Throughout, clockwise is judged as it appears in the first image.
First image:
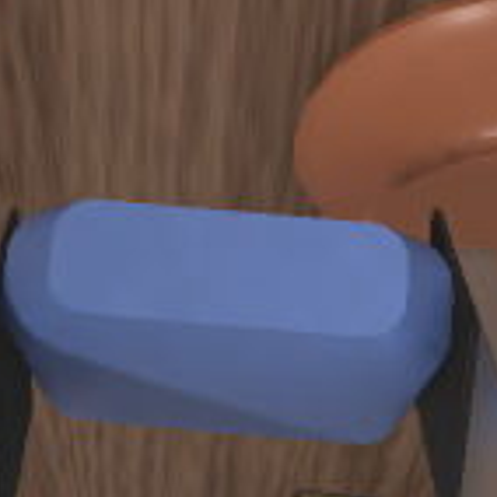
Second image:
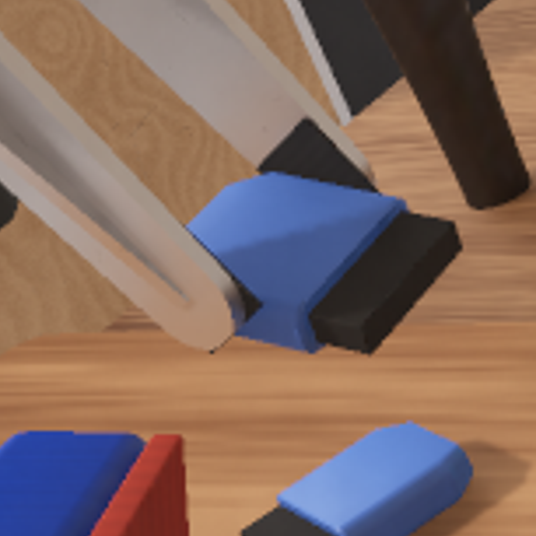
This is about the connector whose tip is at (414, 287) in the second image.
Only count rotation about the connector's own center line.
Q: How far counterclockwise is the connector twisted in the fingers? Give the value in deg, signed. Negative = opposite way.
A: -5
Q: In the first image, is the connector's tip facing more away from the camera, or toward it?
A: away
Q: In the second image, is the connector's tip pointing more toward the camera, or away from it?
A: toward
